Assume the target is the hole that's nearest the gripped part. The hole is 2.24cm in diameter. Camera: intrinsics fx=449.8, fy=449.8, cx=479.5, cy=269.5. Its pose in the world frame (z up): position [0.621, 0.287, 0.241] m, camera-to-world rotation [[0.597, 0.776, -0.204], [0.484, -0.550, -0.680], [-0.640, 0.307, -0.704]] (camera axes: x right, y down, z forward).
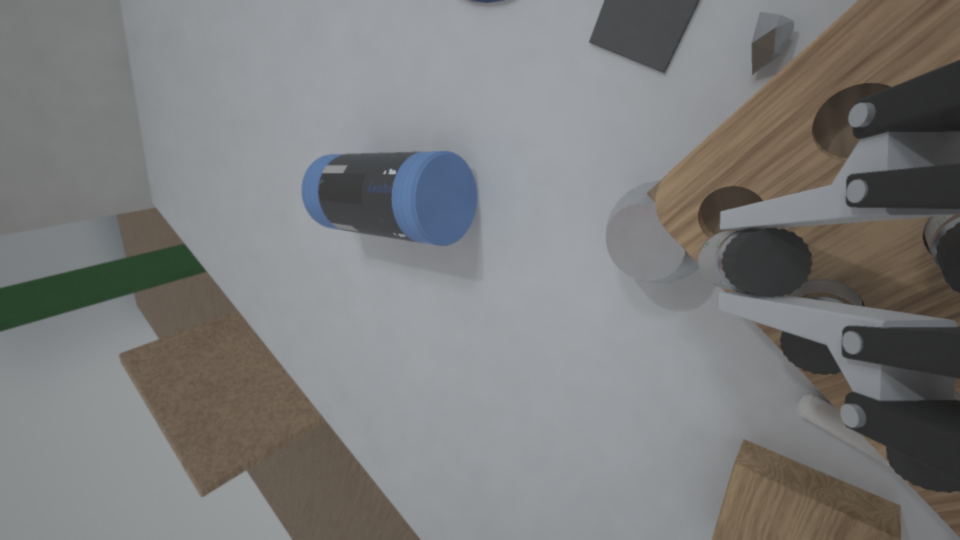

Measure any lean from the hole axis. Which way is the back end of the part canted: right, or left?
It's canted right.
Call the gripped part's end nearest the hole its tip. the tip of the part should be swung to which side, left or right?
right
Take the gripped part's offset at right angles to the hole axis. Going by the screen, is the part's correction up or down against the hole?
The correction is up on the screen.
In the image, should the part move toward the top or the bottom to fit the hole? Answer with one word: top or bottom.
top
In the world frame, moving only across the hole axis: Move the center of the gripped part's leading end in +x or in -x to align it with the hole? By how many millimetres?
-x, 11.0 mm
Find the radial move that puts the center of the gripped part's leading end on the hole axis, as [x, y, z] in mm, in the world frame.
[-11.0, 10.1, 0.8]
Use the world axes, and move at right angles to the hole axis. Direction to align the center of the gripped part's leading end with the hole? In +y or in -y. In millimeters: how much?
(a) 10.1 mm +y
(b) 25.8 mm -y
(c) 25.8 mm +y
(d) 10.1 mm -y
a
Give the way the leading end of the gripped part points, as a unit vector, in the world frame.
[-0.11, -0.55, -0.83]
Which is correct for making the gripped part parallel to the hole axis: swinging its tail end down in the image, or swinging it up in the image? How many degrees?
down, 24 deg
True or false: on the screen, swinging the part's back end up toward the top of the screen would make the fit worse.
True
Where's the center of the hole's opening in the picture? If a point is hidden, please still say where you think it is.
(731, 216)
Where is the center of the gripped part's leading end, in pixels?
(726, 259)
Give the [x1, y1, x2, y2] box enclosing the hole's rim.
[697, 186, 767, 246]
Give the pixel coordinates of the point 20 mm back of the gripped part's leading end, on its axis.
(747, 261)
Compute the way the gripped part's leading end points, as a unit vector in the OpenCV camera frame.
[0.20, -0.04, 0.98]
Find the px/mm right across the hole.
3.1
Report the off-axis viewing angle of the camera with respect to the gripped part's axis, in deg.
17 deg
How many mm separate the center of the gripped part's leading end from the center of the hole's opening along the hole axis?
4.7 mm
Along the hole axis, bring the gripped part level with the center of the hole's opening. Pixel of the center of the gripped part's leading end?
(729, 255)
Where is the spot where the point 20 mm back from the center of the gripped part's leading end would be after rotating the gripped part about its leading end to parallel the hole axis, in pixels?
(714, 280)
